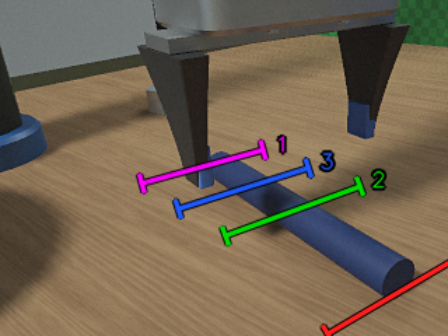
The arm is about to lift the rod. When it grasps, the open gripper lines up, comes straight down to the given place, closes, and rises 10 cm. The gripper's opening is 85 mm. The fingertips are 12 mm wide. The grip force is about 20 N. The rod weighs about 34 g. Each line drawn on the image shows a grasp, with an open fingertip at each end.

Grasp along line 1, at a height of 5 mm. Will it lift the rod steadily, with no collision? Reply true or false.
false
